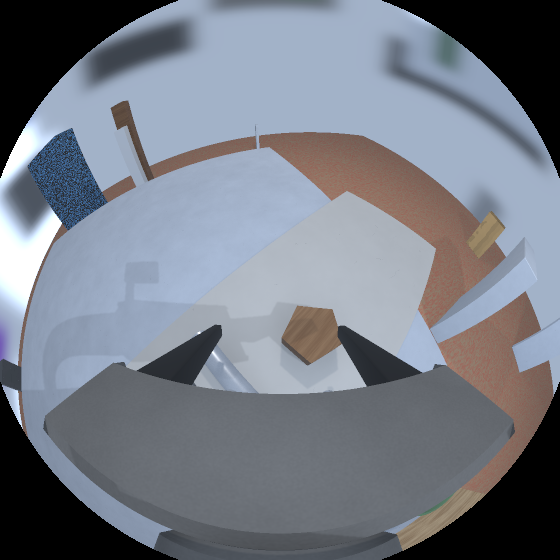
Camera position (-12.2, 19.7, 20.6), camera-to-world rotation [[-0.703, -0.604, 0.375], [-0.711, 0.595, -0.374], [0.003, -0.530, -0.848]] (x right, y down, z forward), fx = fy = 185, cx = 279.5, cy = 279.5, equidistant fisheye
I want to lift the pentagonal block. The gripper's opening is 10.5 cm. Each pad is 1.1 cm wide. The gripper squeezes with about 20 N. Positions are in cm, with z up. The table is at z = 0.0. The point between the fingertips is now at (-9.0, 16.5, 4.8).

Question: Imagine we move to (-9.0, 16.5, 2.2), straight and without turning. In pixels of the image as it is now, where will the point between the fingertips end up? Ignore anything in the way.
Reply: (279, 339)

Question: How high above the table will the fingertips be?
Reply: 2.2 cm

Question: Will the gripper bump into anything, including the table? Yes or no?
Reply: Yes

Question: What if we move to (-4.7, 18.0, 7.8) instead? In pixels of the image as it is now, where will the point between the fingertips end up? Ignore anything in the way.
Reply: (227, 295)

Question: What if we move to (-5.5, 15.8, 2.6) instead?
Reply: (260, 310)

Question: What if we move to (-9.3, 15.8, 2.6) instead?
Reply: (286, 334)

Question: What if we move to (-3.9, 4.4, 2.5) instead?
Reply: (317, 245)

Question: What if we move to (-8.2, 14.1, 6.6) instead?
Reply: (293, 300)

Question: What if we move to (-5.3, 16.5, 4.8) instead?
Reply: (251, 304)
